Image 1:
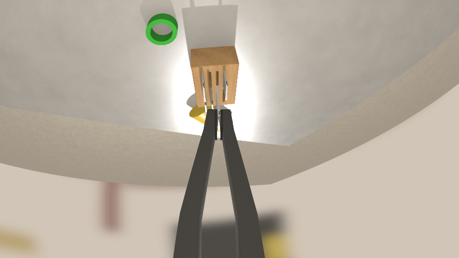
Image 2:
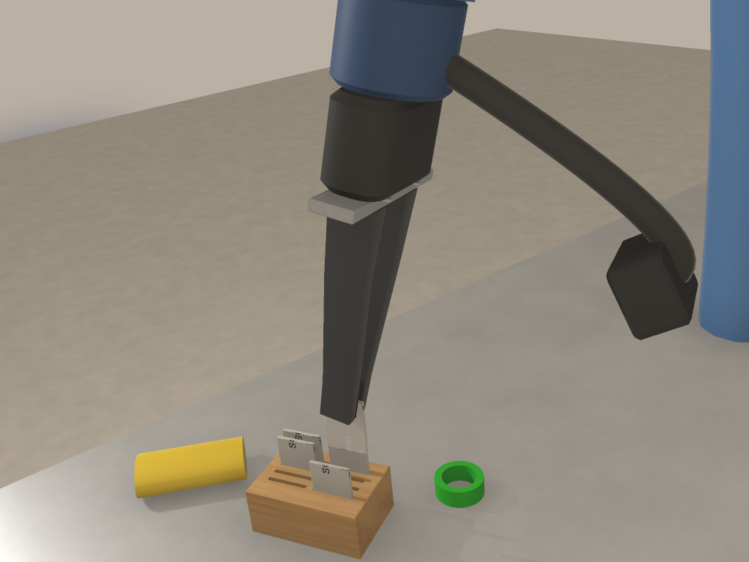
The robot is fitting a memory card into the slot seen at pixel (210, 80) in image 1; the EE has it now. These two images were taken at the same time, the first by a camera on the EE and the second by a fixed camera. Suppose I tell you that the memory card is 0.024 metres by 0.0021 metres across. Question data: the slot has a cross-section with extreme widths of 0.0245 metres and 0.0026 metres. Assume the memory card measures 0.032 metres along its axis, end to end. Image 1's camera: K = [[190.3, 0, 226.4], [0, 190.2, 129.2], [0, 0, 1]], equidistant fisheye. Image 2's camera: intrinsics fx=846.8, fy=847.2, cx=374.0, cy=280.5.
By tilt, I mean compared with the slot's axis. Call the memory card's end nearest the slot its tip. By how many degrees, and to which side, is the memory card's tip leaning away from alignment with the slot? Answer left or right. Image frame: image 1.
3 degrees, right
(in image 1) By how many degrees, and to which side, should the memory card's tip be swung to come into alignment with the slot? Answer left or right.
3 degrees, left
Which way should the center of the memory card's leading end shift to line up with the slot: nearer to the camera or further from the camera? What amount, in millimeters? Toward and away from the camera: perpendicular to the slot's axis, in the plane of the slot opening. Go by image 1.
Further, 7.0 mm
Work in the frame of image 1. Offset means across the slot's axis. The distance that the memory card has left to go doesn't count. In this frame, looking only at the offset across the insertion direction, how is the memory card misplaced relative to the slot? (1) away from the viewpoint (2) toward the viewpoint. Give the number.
2
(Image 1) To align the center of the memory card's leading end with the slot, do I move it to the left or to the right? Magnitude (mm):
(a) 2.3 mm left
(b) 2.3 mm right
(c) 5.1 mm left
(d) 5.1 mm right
c
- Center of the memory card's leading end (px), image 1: [217, 93]
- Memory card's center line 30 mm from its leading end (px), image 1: [218, 121]
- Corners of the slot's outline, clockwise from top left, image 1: [208, 71], [211, 71], [211, 87], [209, 87]
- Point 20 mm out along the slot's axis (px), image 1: [211, 95]
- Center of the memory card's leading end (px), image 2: [347, 449]
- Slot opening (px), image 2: [344, 477]
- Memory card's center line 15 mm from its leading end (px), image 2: [345, 425]
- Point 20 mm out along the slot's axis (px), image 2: [340, 448]
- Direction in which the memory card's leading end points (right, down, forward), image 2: [0.08, 0.92, 0.38]
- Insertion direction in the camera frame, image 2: [0.09, 0.90, 0.43]
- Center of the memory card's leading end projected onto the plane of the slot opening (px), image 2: [352, 485]
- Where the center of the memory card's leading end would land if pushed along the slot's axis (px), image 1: [214, 74]
